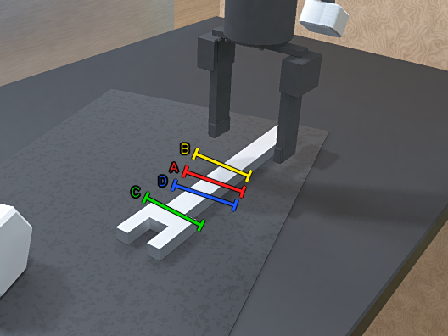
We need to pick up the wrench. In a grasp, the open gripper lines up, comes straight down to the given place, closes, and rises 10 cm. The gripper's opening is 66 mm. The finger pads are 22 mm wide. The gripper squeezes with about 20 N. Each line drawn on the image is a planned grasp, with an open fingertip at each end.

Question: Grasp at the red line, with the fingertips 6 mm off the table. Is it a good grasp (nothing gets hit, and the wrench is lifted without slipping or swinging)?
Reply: Yes
